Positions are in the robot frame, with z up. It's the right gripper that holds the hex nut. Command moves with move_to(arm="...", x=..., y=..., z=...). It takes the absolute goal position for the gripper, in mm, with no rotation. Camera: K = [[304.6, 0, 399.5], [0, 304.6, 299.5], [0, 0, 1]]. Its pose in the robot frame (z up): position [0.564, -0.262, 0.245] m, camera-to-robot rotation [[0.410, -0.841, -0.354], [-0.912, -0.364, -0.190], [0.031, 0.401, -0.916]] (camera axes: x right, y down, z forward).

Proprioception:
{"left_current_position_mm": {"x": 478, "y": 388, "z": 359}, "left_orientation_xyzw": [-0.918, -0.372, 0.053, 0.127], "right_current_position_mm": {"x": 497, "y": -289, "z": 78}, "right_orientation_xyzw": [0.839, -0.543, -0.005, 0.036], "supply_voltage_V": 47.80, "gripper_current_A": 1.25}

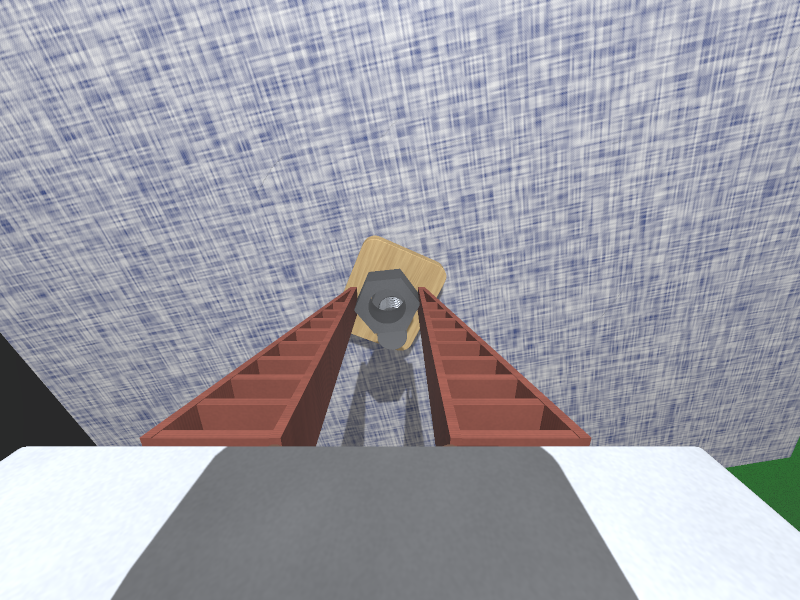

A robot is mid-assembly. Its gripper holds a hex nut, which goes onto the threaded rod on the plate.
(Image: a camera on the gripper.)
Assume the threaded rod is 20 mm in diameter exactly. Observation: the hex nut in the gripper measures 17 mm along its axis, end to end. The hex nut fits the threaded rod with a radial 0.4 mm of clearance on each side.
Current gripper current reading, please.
1.25 A
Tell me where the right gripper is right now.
{"x": 497, "y": -289, "z": 78}
